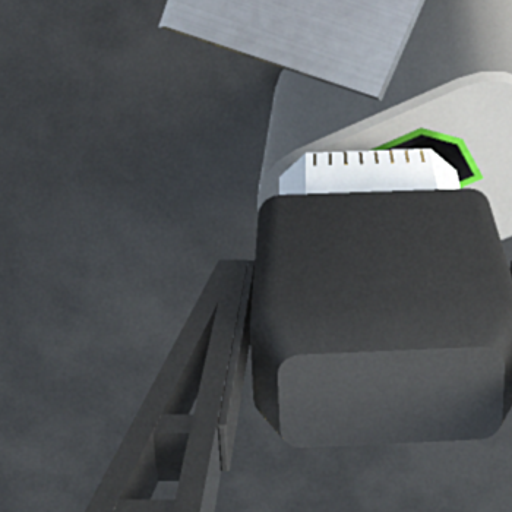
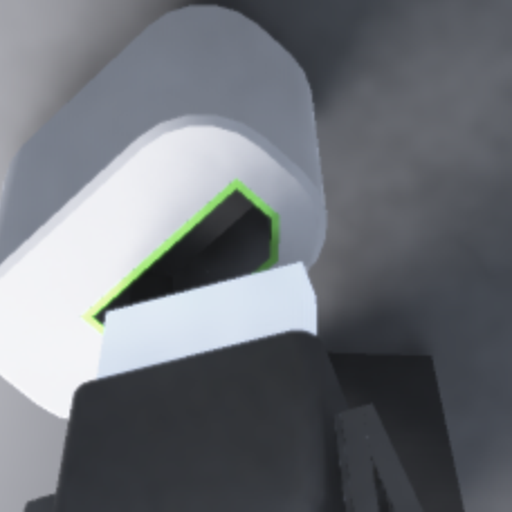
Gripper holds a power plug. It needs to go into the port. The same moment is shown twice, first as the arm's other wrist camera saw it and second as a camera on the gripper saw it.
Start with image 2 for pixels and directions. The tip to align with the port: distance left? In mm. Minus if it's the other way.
2.9
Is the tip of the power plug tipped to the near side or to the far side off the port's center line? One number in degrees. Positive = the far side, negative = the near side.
-4.0
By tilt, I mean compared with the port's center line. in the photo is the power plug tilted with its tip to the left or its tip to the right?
right
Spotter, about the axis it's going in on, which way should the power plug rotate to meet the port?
Counterclockwise
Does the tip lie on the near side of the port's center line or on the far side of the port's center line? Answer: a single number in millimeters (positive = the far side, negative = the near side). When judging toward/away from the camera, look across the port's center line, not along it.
2.5
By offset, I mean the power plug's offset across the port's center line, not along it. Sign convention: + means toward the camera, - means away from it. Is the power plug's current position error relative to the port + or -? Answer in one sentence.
The error is -.
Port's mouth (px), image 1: (381,183)
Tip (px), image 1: (368,178)
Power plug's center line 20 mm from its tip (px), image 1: (376,260)
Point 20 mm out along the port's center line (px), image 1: (382,270)
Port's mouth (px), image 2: (191,277)
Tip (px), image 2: (215,315)
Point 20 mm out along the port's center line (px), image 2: (188,377)
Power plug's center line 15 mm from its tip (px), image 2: (210,400)
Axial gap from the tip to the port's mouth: 4.0 mm
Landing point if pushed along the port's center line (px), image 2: (215,296)
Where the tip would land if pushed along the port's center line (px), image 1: (368,163)
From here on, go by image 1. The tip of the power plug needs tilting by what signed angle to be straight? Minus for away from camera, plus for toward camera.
+3.1°
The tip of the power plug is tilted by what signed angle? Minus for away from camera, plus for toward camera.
-3.1°
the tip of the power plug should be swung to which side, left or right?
right
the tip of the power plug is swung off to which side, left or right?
left
